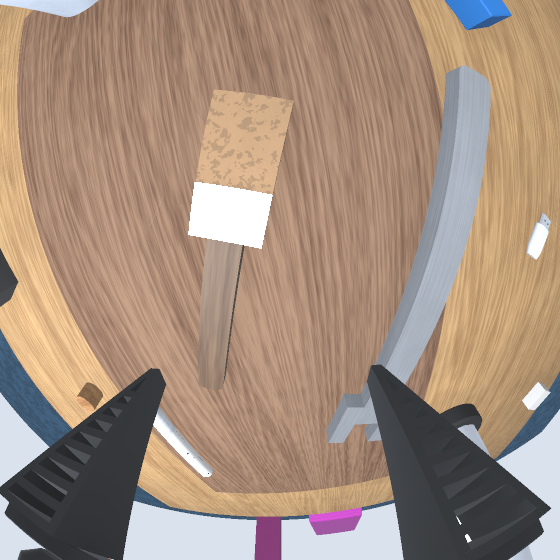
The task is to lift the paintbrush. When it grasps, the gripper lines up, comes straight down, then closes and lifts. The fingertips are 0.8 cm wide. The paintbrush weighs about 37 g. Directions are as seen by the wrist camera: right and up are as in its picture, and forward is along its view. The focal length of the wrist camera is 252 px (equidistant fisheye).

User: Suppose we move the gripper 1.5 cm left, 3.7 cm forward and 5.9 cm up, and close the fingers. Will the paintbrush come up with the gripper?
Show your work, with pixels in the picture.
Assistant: Open fingertips: [166, 238] and [315, 228]
Their height above the table: 0.8 cm
Way in: clear.
The fingers overlap it by 0.5 cm from their tips.
Width at the pads: 3.8 cm
Once gripped, the pads press on it about 10° from head-on.
Weight: about 37 g
Center of mass: [225, 245], 0.7 cm horizontally from the middle of where it's gripped
The pads can hold that.
Answer: Yes.

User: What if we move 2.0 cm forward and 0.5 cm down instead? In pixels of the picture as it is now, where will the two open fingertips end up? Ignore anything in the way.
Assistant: [182, 370] and [352, 367]

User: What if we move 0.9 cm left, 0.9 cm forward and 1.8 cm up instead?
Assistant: [150, 325] and [341, 320]
